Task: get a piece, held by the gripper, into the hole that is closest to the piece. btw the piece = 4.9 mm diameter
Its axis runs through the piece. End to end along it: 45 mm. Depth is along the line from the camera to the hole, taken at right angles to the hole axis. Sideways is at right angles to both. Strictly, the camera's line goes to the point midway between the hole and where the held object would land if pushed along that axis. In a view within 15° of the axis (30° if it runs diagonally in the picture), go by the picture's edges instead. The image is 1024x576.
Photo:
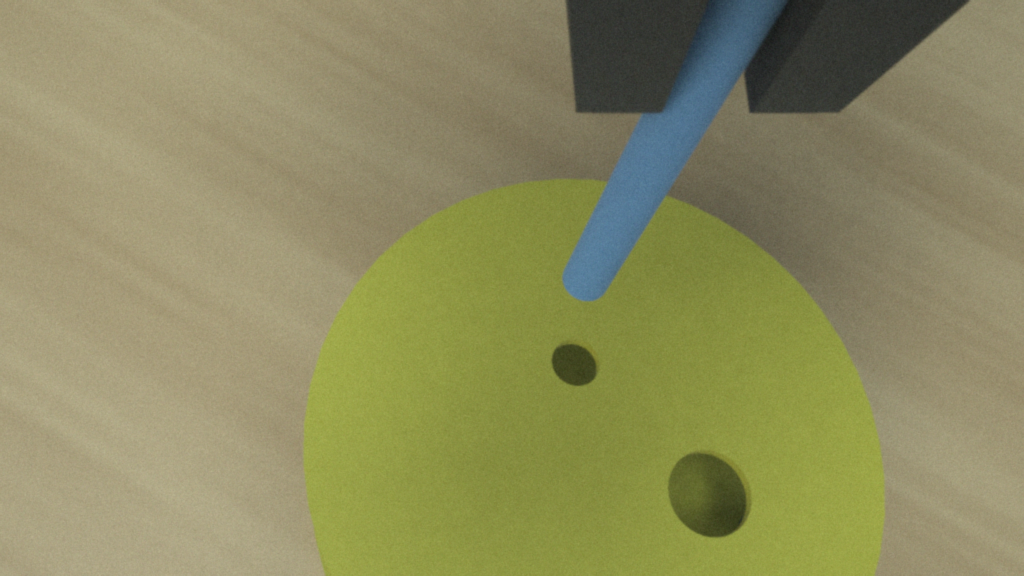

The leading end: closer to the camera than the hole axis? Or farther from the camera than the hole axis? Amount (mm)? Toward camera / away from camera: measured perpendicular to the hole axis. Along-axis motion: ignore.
Farther, 0.5 mm

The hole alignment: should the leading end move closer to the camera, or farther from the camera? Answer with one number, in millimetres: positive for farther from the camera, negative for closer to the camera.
-0.5
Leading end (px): x=585, y=279
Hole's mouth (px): x=575, y=362
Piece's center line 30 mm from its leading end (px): x=681, y=108
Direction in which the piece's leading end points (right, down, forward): [-0.16, 0.42, 0.89]
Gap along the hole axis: 18.0 mm
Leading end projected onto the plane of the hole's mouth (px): x=550, y=342
